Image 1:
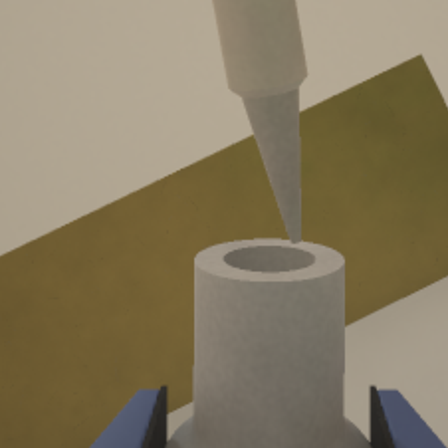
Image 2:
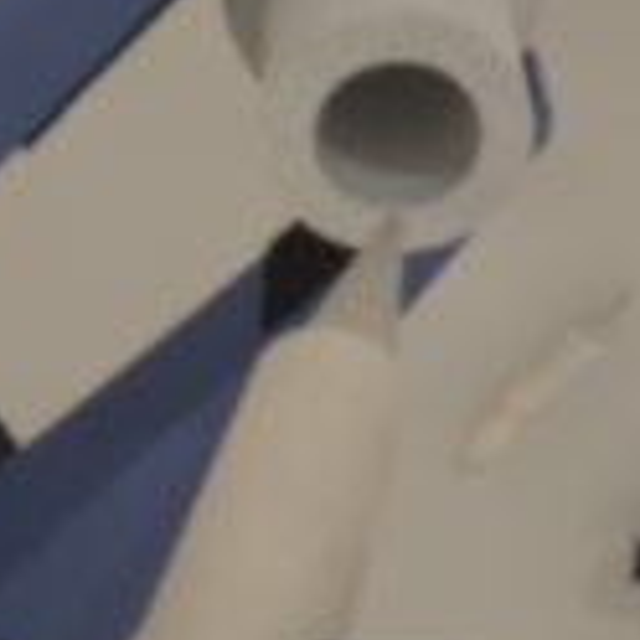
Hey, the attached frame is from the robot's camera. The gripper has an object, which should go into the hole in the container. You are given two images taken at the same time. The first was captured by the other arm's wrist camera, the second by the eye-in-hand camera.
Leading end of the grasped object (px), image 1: (296, 240)
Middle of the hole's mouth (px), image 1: (269, 258)
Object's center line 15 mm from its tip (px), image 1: (273, 109)
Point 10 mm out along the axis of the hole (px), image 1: (270, 170)
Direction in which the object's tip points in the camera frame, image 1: [0.17, 0.98, 0.13]
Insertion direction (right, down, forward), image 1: [-0.01, 1.00, -0.02]
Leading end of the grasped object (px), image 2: (394, 221)
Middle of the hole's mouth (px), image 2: (397, 138)
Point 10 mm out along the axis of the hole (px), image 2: (406, 224)
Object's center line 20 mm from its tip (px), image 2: (325, 415)
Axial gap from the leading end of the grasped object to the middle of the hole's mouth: 3 mm
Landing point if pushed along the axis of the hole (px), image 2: (392, 197)
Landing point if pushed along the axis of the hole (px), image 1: (296, 266)
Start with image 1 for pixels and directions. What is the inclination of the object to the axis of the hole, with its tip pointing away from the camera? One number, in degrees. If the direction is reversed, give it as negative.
9
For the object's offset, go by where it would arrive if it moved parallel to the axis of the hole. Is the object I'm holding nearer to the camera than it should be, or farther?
It's nearer than it should be.
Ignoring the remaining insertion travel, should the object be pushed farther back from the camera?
Yes.
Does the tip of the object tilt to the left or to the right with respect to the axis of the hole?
Right
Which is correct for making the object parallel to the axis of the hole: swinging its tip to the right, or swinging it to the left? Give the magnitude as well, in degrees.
10° left
